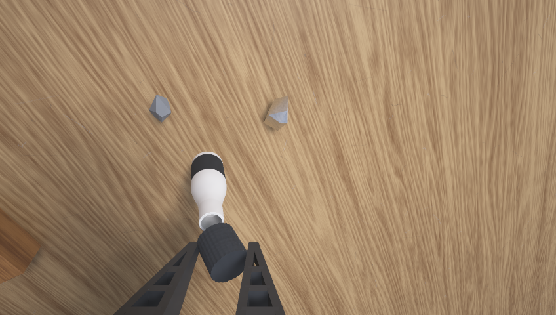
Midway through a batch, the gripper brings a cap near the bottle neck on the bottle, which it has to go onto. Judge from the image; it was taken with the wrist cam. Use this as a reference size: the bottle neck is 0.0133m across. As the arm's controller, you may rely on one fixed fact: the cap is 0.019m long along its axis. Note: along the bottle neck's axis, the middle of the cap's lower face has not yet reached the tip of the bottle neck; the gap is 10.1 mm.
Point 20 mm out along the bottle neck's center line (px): [213, 249]
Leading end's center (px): [215, 238]
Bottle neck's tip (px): [211, 222]
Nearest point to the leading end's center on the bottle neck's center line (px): [212, 235]
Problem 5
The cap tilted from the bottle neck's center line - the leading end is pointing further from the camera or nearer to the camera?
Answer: Nearer
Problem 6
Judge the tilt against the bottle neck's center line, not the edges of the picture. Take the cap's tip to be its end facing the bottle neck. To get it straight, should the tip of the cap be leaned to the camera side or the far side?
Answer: Lean it 7° to the far side.
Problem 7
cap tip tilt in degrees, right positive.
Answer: -17
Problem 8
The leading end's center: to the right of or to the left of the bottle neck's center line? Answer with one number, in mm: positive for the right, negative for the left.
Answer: 1.3
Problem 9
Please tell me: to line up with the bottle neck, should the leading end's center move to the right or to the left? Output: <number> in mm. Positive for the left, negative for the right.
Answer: 1.3
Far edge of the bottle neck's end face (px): [212, 232]
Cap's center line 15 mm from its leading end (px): [227, 259]
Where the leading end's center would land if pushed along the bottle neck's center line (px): [214, 225]
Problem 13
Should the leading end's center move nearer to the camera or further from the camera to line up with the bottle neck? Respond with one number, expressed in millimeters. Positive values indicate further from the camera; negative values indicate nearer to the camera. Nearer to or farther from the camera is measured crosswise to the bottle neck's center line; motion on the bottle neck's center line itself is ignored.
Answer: -2.0
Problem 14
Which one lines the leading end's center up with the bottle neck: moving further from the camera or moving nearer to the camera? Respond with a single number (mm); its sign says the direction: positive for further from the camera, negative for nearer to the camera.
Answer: -2.0
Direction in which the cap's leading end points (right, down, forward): [-0.51, -0.49, 0.71]
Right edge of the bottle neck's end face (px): [224, 221]
